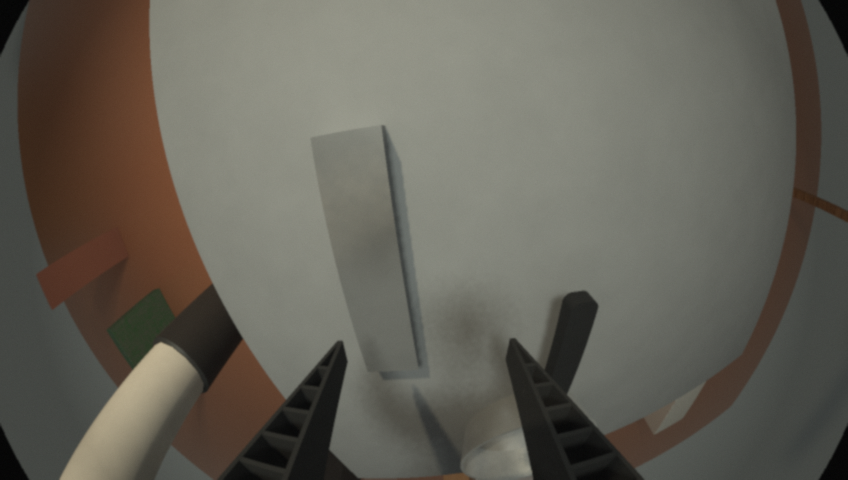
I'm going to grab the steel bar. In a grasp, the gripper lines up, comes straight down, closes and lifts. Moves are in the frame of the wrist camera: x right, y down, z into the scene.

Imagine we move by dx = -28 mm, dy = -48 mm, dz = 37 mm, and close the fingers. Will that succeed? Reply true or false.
true

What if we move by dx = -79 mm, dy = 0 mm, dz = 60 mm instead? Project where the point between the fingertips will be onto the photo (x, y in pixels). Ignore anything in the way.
(322, 318)

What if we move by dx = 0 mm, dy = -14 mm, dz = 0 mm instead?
(426, 329)

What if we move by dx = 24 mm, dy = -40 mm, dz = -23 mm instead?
(482, 286)

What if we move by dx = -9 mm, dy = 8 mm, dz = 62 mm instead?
(413, 330)

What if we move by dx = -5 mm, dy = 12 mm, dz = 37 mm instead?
(418, 349)

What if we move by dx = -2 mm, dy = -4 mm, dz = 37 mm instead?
(423, 326)

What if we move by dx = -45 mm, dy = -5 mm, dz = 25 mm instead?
(354, 329)

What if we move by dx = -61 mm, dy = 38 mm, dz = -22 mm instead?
(313, 423)
